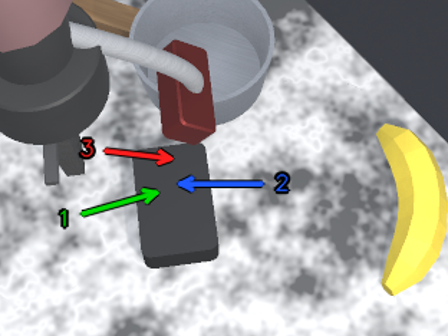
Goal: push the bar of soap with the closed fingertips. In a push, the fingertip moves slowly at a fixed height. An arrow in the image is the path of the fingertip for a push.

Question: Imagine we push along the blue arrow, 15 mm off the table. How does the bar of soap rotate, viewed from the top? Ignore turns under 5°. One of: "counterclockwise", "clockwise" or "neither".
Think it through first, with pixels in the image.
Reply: The push goes from (261, 183) to (180, 183).
In the image, it goes mostly left.
The center of mass is at (175, 204).
The push's line passes above the center of mass.
Pushing left, above the center of mass, turns it counterclockwise.
Answer: counterclockwise
